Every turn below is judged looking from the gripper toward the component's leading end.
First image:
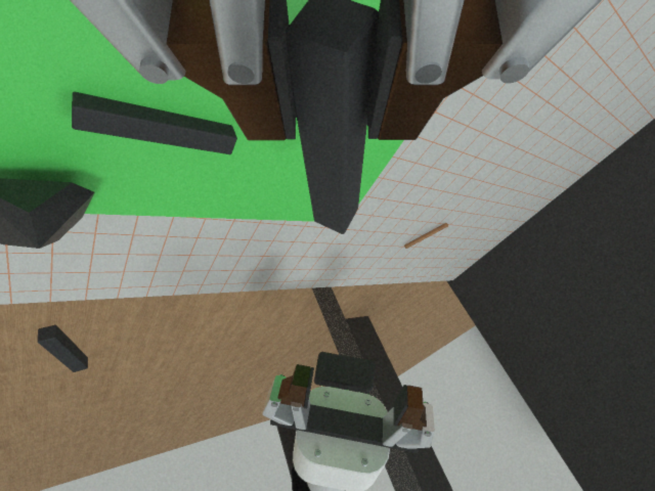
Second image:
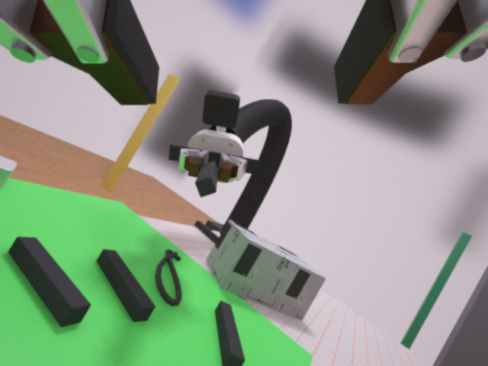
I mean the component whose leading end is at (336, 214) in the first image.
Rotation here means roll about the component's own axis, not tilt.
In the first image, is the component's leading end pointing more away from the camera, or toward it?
away
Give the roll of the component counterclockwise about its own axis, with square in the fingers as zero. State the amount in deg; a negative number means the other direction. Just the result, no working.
-28.0
